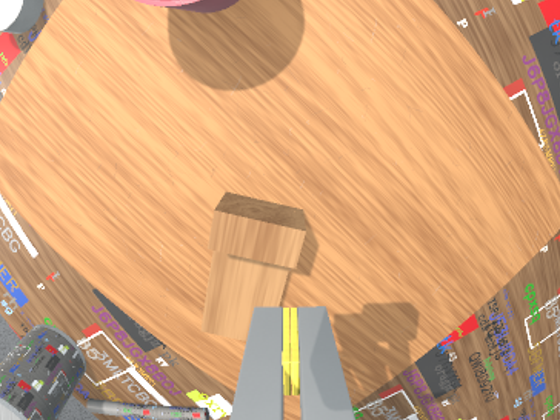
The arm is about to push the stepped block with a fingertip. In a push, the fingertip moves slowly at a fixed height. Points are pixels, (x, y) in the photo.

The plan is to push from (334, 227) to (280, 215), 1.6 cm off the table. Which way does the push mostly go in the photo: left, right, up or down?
left

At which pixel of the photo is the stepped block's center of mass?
(251, 258)

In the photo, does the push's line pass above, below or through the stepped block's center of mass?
Above it

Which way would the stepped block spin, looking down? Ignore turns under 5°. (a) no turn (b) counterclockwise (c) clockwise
b
